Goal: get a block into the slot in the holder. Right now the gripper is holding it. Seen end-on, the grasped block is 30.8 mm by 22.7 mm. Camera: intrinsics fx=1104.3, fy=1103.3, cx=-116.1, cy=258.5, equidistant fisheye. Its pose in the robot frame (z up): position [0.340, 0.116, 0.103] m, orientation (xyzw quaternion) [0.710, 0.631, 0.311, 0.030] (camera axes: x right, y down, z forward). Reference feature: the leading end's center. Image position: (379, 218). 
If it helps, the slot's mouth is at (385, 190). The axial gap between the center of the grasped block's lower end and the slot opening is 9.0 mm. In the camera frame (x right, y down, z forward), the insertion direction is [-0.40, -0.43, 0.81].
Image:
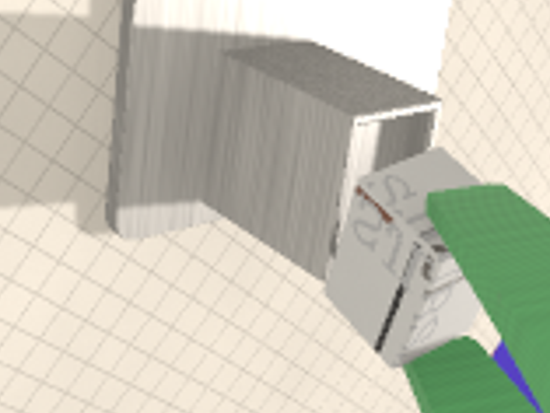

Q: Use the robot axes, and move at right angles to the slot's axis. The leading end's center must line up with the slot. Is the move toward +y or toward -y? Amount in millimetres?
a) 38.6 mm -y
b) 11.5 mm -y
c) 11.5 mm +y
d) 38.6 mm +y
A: c

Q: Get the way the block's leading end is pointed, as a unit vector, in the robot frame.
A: [-0.24, 0.00, -0.97]

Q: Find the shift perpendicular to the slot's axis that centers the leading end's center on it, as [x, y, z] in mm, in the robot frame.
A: [-0.1, 11.5, 0.0]

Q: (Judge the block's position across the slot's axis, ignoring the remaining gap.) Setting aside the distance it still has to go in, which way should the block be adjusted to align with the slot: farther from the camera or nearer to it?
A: Farther

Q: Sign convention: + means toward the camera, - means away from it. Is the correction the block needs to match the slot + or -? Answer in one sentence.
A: The correction is -.

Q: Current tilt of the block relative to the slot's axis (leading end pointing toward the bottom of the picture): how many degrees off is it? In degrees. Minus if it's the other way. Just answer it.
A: -12.4

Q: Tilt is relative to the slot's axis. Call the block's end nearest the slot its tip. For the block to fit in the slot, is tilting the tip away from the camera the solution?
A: Yes

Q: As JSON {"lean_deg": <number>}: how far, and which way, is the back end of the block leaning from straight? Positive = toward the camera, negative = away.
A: {"lean_deg": -6.8}

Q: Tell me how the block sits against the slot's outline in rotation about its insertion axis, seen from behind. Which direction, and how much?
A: Counterclockwise, 8.7 degrees
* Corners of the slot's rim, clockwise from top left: (360, 127), (433, 113), (406, 246), (334, 268)
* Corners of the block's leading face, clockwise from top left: (358, 177), (434, 148), (397, 254), (324, 287)
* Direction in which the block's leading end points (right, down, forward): [-0.39, -0.64, 0.66]
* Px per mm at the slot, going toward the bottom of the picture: 4.7
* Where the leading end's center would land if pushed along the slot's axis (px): (348, 200)
